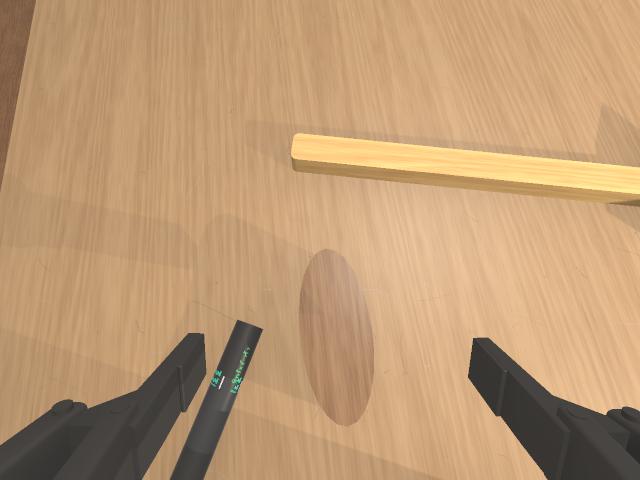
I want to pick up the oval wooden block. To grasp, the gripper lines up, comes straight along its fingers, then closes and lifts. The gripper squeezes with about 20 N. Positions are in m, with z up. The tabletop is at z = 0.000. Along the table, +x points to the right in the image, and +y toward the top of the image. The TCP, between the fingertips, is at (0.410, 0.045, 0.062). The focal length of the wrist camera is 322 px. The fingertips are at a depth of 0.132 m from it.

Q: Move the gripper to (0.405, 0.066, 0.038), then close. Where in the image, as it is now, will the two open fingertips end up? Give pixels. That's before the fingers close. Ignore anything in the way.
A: (214, 308) and (432, 312)

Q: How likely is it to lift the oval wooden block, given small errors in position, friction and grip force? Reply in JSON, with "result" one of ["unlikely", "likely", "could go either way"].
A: {"result": "unlikely"}

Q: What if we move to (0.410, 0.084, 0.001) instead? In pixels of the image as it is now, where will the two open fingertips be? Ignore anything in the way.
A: (243, 284) and (416, 287)

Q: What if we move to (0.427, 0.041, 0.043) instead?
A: (254, 362) and (488, 365)
